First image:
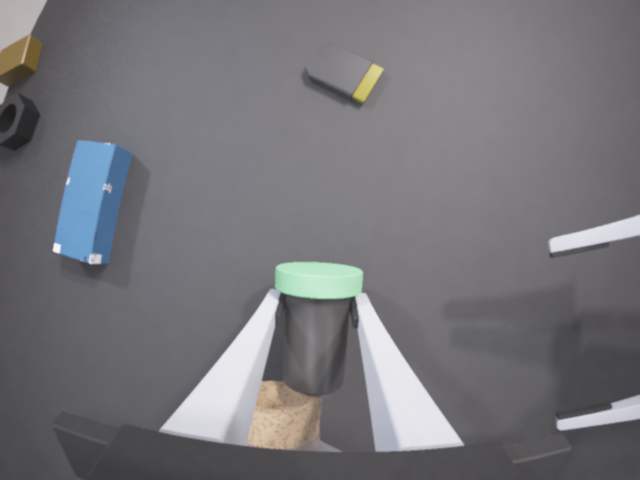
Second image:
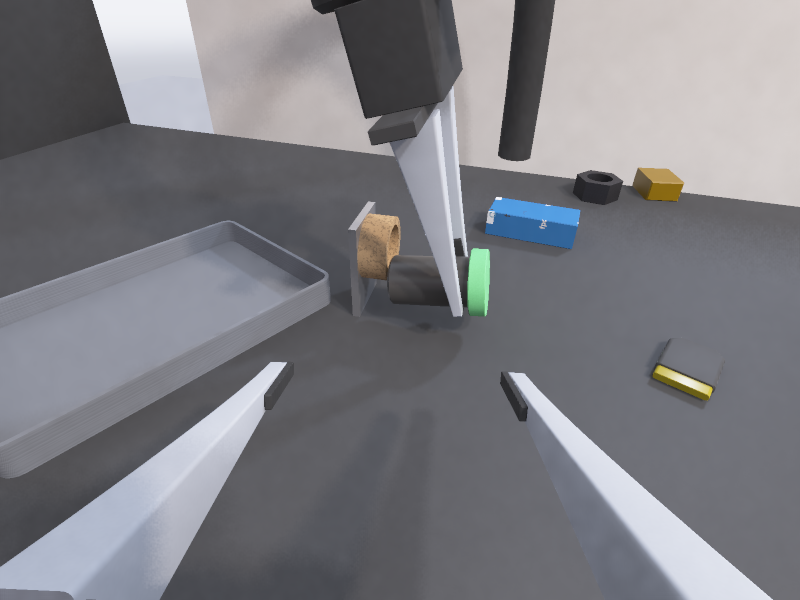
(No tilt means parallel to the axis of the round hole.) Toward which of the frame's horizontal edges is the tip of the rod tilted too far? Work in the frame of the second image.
Toward the bottom edge

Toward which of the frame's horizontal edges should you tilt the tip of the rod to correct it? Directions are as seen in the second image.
Toward the top edge

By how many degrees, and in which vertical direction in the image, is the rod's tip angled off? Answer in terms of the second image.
6° down

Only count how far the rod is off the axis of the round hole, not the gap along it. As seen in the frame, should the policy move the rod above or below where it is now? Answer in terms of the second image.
Above

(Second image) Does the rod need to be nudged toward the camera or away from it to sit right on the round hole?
Away from it

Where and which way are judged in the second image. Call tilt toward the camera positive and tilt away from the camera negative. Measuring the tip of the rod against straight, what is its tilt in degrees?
-4°
